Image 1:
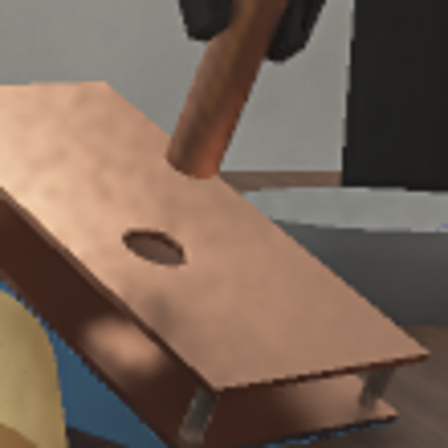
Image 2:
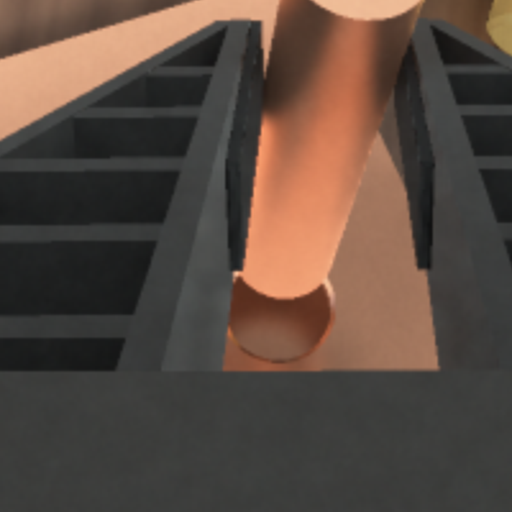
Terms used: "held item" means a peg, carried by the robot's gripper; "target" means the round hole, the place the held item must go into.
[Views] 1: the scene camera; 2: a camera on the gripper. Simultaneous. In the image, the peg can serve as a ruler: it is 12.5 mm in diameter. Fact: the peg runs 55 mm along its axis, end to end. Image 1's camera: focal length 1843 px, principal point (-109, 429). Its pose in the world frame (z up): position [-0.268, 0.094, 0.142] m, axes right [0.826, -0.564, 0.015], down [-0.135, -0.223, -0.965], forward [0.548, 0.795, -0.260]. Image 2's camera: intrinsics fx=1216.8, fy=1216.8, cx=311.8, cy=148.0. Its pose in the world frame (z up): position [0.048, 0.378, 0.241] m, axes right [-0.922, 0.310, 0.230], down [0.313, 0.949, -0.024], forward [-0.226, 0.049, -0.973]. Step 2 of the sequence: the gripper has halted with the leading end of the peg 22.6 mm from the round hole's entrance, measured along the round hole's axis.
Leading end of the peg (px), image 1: (192, 161)
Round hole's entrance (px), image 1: (156, 246)
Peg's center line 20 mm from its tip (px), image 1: (221, 87)
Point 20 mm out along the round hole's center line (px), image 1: (185, 171)
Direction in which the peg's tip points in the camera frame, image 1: [-0.20, 0.70, 0.68]
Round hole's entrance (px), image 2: (278, 306)
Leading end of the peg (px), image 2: (282, 252)
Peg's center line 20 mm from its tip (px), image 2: (304, 169)
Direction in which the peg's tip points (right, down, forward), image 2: [-0.14, 0.53, 0.84]
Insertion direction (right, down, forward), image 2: [-0.08, 0.41, 0.91]
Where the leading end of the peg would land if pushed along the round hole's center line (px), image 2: (272, 306)
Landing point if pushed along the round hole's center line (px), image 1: (159, 247)
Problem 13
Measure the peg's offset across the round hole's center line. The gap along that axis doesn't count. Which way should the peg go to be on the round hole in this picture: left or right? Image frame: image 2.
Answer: right
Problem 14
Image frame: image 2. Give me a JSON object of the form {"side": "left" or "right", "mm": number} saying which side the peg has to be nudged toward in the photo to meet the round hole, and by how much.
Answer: {"side": "right", "mm": 0.8}
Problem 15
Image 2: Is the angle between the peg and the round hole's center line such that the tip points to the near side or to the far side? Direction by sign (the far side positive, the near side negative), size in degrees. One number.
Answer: -8
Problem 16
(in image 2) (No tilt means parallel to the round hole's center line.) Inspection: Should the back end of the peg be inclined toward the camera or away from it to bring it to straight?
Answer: The back end should be inclined 8° toward the camera.
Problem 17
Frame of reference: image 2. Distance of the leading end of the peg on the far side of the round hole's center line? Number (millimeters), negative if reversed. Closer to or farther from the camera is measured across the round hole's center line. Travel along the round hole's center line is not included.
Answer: -0.1
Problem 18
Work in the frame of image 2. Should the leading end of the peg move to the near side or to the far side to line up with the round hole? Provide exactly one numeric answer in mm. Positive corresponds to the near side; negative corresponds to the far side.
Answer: -0.1
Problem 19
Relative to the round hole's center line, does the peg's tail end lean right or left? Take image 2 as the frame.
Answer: Right
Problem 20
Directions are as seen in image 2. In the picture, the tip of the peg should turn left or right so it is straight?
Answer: right
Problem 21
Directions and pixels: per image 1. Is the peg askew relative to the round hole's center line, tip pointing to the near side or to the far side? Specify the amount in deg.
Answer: 9° to the far side
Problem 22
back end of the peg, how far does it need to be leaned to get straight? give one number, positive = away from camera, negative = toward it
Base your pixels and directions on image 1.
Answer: +9°
